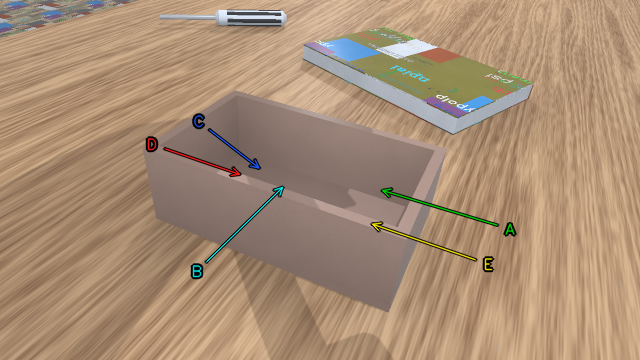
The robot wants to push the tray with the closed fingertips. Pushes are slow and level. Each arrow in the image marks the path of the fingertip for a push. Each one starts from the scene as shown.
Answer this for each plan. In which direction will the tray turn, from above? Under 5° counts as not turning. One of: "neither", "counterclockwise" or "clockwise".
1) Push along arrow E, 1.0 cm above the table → neither
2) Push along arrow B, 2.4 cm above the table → neither
